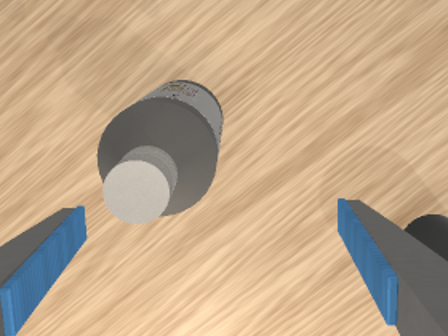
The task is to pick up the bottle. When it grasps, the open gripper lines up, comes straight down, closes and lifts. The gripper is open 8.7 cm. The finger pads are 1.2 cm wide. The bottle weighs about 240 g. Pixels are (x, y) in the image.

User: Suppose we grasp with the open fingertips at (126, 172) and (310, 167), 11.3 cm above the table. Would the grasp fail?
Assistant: Yes.
